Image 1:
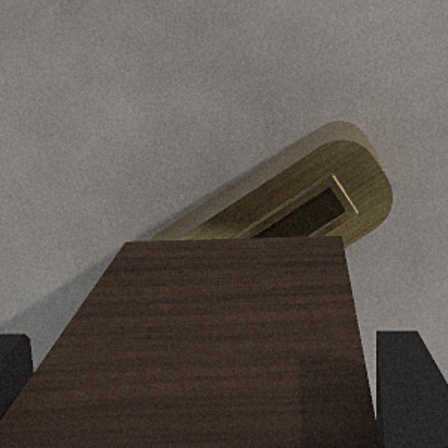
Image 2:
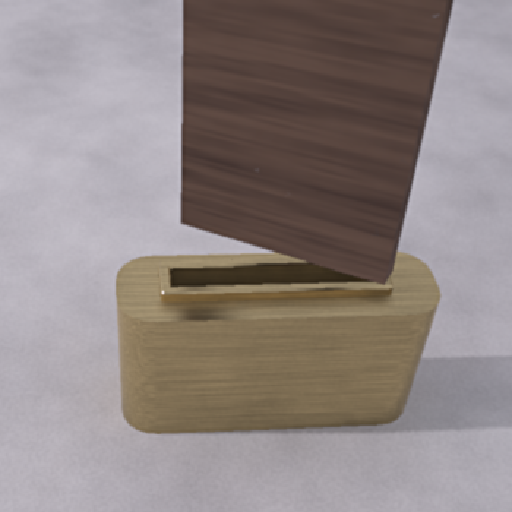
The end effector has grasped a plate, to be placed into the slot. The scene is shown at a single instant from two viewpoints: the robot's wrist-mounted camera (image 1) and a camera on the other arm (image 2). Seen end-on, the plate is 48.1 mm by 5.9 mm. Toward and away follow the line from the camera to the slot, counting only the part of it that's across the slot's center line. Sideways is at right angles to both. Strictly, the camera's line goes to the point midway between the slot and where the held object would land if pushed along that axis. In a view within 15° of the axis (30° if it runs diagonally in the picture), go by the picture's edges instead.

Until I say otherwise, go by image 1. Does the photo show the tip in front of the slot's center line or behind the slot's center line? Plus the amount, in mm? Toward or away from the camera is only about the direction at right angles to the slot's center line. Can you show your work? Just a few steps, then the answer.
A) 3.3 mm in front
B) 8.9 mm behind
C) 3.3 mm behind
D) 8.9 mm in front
Image 1: tip at (235, 250), slot at (252, 255)
Image 2: tip at (282, 247), slot at (275, 273)
Let g be the gap along the axis, d the offset away from image 1's camera, and s the offset to the right in image 1
s ≈ -4.0 mm
In image 1 it looks 0.2 mm out along the axis: 0.3 g + 0.95 d + 0.03 s = 0.2
In image 2 it looks 6.0 mm out along the axis: 0.79 g + 0.47 d + 0.4 s = 6.0
Solving: g = 11.6 mm, d = -3.3 mm
=> A
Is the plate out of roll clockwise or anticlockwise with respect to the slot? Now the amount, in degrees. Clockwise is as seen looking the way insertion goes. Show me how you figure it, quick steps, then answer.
Across its tip, its midline runs from (126, 254) to (341, 247)
Matched to the slot, that would run from (145, 309) to (324, 192)
So it's rolled about 33° clockwise
=> clockwise, 33 degrees
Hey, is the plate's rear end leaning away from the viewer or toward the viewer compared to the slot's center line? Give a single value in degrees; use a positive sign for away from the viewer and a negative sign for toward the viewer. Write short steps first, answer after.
If it were straight, the plate would be seen about 18° from end-on
It's seen about 20° from end-on
Its rear end leans 20 - 18 = 2° away from the viewer, so its tip points toward the viewer
=> +2
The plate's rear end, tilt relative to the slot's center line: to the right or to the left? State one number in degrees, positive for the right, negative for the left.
+3
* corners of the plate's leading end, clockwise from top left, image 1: (125, 241), (341, 235), (342, 260), (126, 266)
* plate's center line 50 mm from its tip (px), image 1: (209, 357)
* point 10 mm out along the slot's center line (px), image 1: (247, 268)
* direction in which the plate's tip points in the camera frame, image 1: [-0.07, -0.12, 0.99]
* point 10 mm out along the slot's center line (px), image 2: (279, 238)
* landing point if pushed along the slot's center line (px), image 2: (277, 288)
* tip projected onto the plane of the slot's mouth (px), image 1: (241, 236)
